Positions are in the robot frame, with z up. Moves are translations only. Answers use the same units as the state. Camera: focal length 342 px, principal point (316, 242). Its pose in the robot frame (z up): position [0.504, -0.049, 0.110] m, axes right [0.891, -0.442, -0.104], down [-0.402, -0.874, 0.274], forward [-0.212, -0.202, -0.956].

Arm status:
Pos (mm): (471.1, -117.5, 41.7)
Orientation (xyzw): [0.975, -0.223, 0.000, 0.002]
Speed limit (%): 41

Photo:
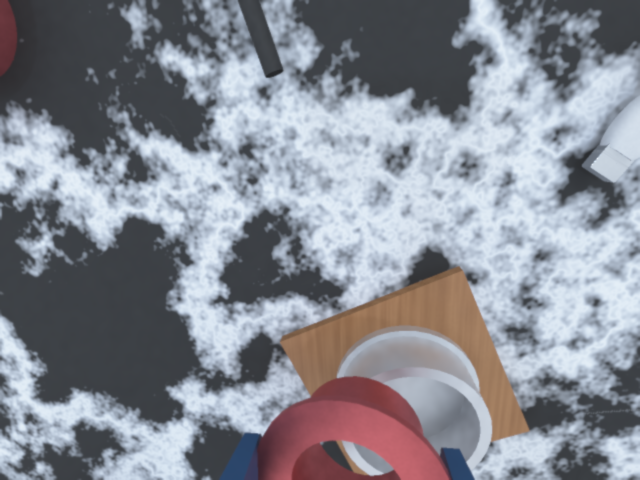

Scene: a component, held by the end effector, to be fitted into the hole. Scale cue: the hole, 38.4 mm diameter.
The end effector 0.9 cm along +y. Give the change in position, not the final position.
(0.0, 9.0, 0.0)

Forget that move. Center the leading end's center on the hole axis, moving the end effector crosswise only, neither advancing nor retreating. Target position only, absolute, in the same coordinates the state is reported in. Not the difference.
(483.7, -128.2, 41.7)
